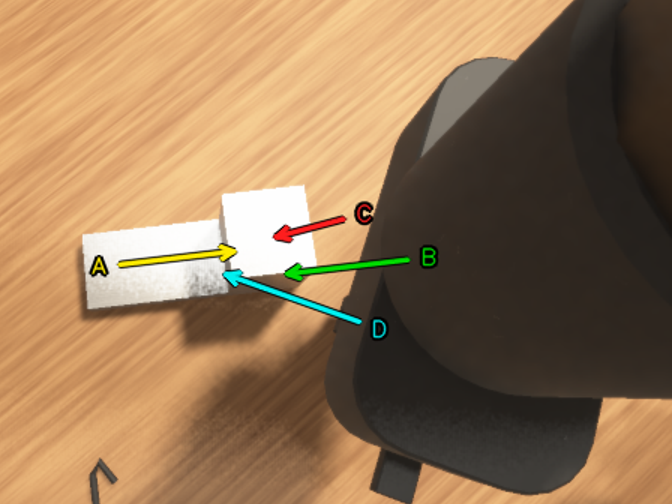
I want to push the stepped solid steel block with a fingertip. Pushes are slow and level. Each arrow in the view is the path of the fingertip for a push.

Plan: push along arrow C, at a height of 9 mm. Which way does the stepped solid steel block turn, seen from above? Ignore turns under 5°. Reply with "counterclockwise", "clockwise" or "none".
none
